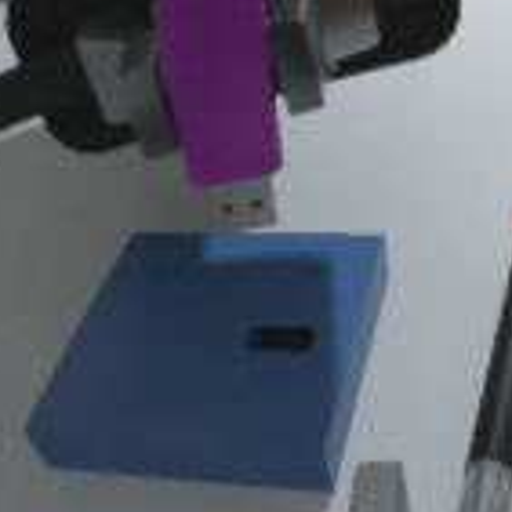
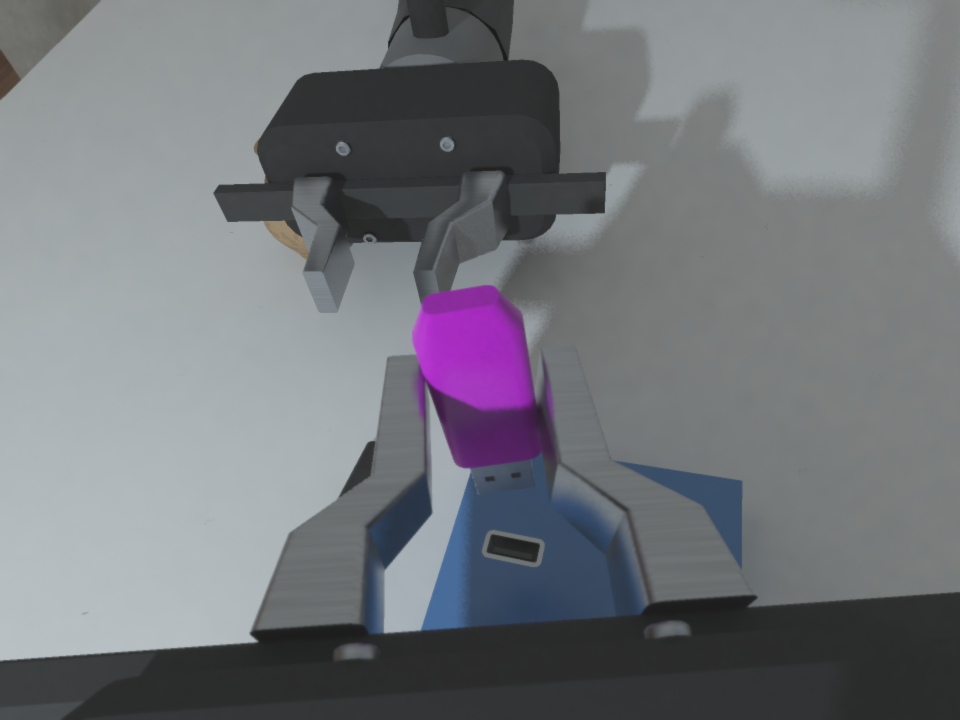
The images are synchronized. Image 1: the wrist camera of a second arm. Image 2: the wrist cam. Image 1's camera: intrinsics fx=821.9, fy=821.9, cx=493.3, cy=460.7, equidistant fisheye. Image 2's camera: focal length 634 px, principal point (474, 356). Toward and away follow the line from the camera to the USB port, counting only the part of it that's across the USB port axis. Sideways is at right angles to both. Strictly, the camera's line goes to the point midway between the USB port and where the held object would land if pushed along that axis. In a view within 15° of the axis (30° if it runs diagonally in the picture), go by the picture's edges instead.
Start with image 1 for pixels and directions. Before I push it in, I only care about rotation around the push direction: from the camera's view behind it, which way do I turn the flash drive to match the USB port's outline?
Clockwise
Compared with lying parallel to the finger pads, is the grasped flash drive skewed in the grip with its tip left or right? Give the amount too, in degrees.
8° left
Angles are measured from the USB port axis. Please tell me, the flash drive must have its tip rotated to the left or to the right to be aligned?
To the right.
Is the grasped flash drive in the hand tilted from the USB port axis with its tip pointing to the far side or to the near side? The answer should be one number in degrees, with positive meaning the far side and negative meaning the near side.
1
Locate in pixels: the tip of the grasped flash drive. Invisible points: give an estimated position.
(246, 224)
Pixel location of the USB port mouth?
(280, 338)
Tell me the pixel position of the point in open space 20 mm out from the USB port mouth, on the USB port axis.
(263, 266)
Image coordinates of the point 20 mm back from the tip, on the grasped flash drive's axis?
(229, 134)
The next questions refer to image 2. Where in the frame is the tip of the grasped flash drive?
(505, 482)
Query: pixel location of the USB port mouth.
(513, 548)
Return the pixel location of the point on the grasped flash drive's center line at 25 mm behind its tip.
(487, 409)
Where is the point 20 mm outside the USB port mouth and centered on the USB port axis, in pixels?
(505, 508)
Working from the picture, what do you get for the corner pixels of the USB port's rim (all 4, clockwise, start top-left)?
(491, 533), (540, 543), (536, 563), (485, 552)
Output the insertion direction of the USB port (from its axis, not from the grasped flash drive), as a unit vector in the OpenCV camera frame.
[0.13, 0.66, 0.74]
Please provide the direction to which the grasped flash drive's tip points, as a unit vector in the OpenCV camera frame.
[0.17, 0.66, 0.73]
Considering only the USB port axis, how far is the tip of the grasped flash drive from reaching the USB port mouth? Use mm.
31.0 mm
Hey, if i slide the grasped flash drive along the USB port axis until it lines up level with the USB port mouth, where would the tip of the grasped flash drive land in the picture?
(517, 546)
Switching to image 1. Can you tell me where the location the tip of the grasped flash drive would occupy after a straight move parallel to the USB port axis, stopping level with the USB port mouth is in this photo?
(275, 340)
